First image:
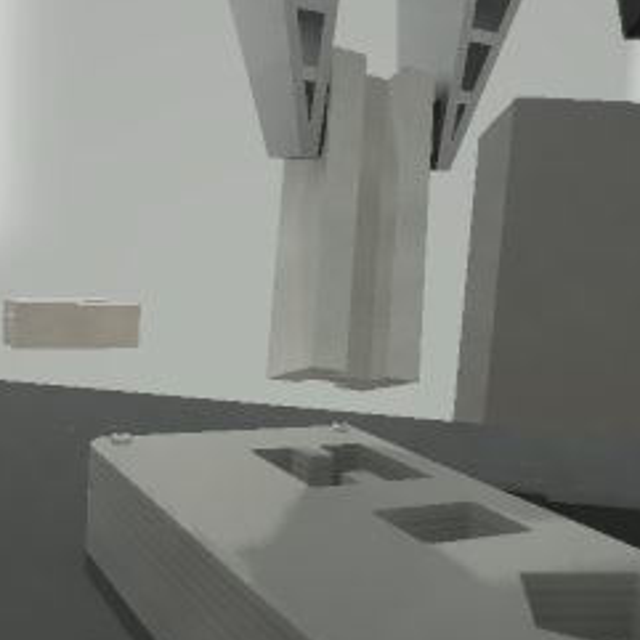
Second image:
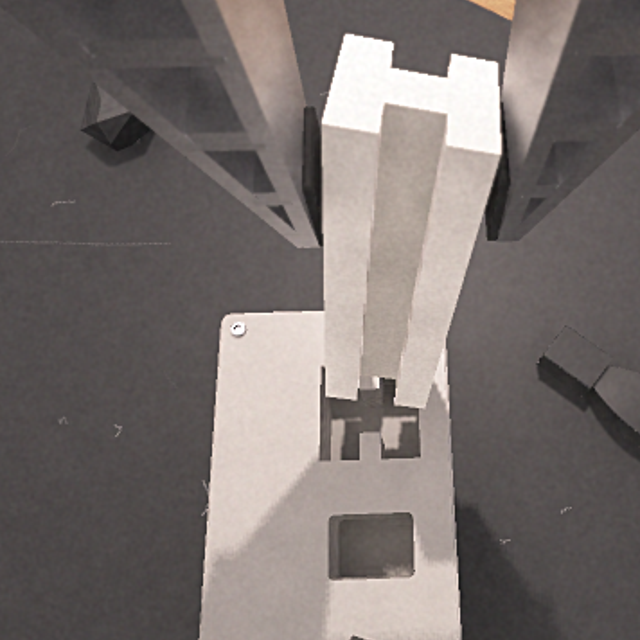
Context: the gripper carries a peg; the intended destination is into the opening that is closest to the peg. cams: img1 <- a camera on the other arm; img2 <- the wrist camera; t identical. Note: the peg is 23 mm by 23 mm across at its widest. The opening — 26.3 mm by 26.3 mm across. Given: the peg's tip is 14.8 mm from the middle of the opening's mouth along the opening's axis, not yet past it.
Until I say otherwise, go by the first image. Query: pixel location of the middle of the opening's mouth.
(337, 463)
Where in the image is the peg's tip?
(339, 380)
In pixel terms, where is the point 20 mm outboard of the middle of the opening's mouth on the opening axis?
(345, 361)
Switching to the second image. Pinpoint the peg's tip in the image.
(380, 362)
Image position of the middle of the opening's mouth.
(369, 410)
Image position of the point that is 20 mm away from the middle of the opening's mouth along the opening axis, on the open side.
(361, 387)
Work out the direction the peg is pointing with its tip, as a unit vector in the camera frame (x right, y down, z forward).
[-0.15, 0.51, 0.85]
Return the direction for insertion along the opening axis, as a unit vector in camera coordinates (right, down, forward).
[0.00, 0.27, 0.96]
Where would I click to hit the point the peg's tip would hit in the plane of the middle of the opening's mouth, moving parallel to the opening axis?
(384, 381)
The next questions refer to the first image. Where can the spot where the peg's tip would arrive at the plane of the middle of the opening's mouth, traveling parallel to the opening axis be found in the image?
(334, 451)
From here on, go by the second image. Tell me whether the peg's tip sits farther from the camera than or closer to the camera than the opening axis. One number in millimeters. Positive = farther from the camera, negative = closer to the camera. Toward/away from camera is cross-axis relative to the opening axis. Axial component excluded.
6.8
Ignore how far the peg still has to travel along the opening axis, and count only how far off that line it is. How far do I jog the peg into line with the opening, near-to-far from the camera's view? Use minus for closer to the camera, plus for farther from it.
-6.8 mm
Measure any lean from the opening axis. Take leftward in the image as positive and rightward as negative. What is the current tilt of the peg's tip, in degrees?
12°
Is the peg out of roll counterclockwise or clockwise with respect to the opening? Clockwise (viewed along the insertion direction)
Clockwise
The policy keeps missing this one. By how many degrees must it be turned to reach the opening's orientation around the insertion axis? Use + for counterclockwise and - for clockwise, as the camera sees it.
6°
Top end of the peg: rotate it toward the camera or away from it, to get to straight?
Toward
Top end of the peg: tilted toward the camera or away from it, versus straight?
Away
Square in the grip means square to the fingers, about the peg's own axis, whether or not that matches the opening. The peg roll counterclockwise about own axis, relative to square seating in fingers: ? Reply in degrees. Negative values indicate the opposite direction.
-5
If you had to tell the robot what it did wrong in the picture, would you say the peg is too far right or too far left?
I'd say it's too far right.
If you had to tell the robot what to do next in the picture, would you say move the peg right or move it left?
I'd say move it left.
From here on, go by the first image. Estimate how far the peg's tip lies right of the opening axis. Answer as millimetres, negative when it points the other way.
-0.9
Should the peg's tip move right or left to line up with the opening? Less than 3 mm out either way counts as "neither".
neither
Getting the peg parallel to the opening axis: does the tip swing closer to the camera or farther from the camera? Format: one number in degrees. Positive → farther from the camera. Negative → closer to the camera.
17
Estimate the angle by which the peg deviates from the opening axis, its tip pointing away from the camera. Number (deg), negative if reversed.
-17
